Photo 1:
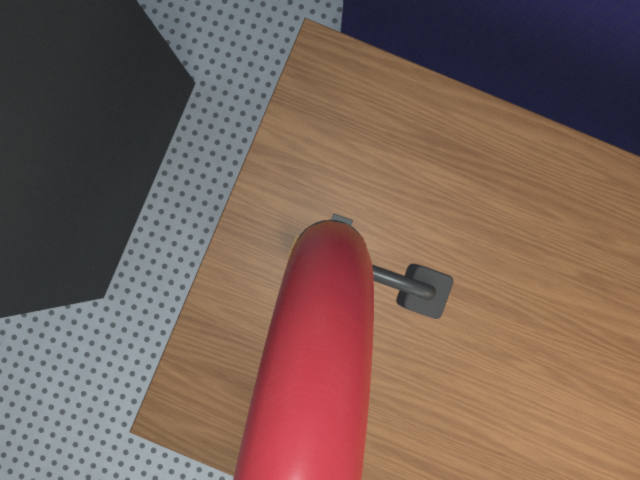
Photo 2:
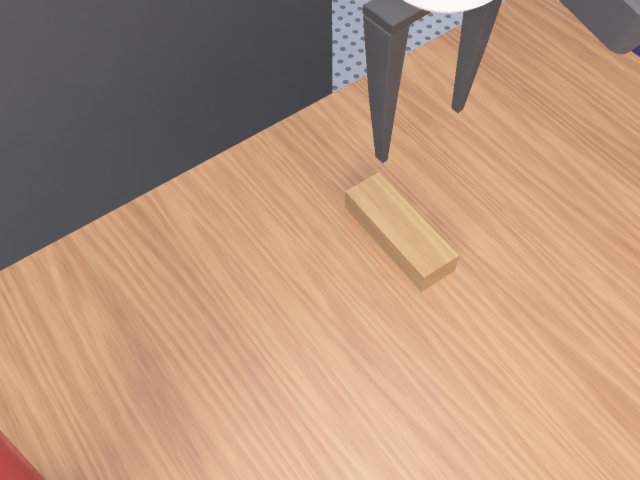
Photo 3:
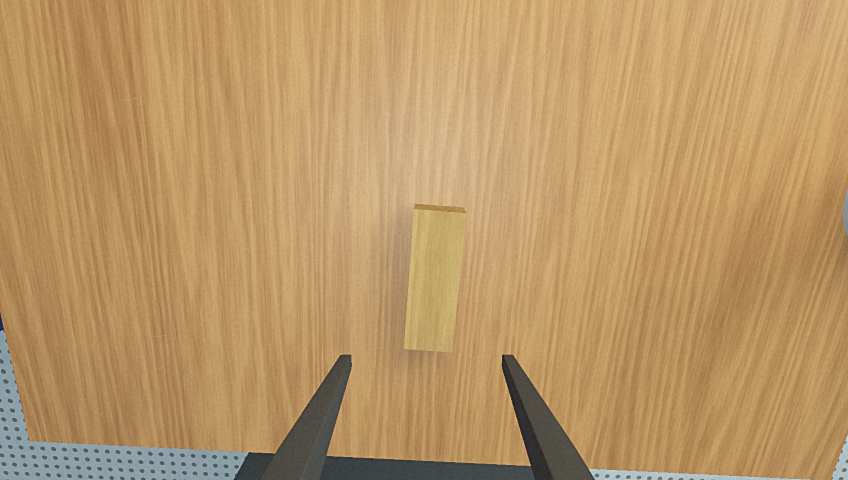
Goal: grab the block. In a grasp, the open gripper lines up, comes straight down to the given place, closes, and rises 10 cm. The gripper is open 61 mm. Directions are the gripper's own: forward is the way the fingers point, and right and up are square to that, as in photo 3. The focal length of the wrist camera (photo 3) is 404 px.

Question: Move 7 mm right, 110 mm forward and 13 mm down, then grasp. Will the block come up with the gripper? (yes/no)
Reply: yes

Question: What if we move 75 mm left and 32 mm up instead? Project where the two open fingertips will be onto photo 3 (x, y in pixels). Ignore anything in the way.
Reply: (154, 287) and (311, 286)

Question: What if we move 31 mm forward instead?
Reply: (362, 326) and (490, 325)
